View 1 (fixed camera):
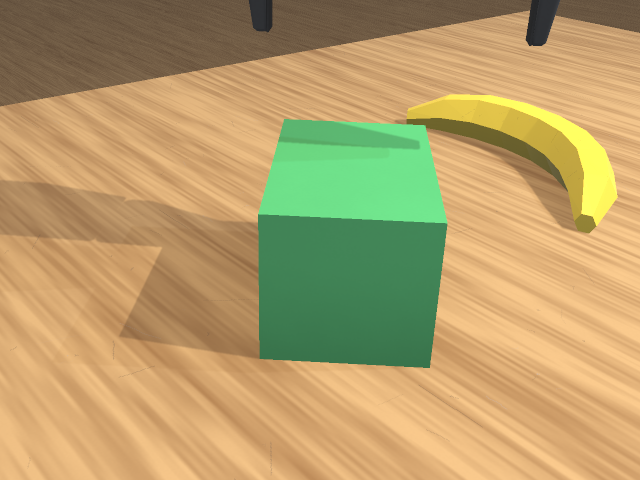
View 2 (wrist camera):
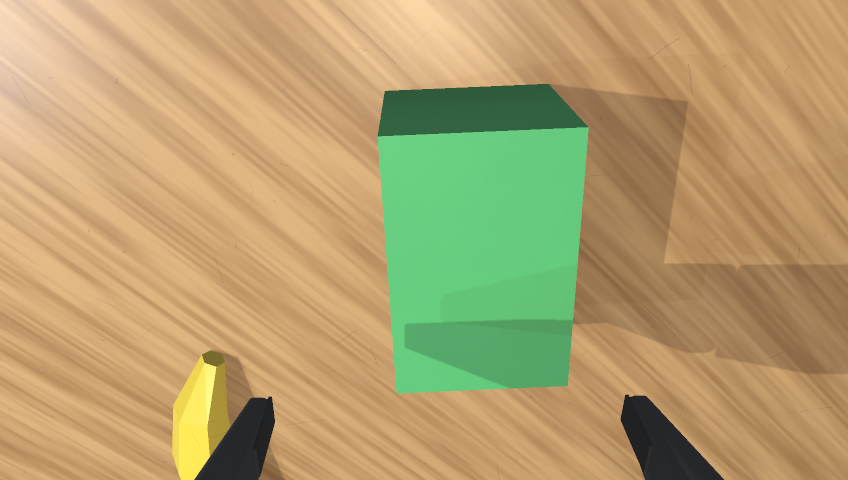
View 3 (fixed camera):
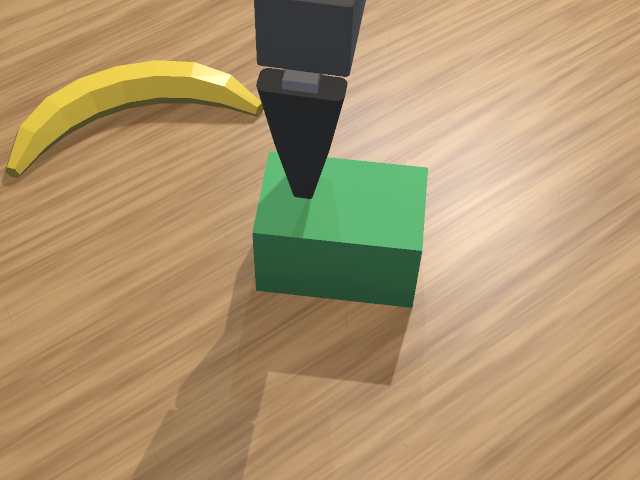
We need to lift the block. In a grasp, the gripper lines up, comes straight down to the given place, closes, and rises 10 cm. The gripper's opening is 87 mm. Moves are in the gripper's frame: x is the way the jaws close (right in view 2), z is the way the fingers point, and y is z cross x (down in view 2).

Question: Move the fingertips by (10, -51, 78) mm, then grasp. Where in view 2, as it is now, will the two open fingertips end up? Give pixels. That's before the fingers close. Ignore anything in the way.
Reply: (337, 121) and (603, 123)

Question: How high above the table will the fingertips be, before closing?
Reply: 17 mm

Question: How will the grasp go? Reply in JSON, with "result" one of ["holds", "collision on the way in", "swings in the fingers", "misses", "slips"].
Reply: {"result": "holds"}

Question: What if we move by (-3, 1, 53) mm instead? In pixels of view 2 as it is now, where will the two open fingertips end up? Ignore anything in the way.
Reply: (298, 298) and (564, 297)

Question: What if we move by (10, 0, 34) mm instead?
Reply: (329, 330) and (619, 329)
